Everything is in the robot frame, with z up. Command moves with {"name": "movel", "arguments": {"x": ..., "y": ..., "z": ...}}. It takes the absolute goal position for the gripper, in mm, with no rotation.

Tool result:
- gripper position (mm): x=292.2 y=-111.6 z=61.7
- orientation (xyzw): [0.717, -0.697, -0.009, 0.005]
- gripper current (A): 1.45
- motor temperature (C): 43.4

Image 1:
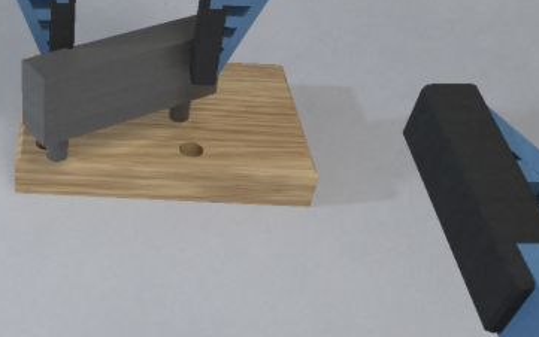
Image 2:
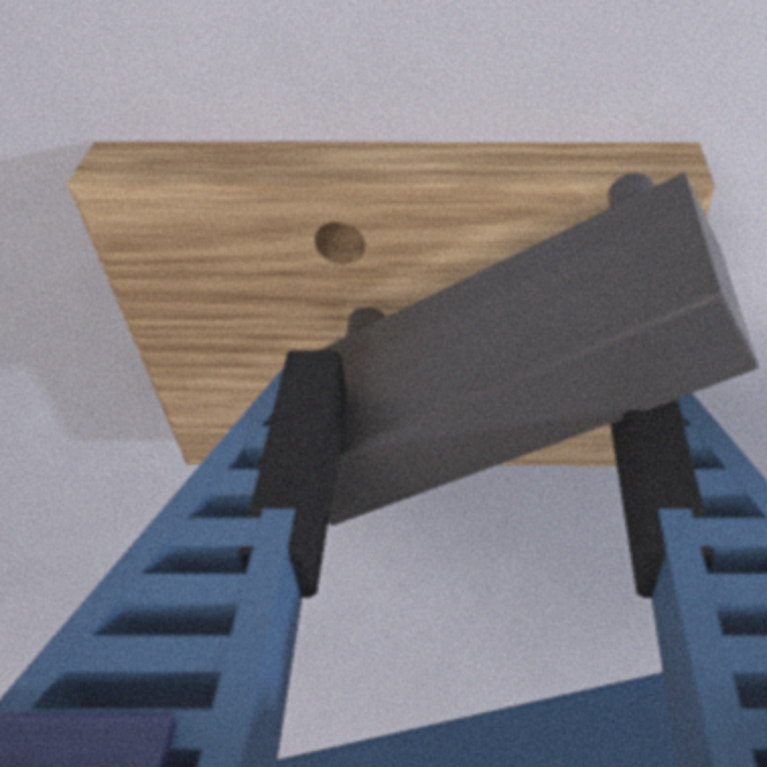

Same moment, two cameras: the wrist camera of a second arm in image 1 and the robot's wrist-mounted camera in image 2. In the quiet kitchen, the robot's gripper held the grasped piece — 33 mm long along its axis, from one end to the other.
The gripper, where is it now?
x=292.2 y=-111.6 z=61.7

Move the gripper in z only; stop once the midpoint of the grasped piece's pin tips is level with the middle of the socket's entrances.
{"name": "movel", "arguments": {"x": 292.2, "y": -111.6, "z": 58.4}}
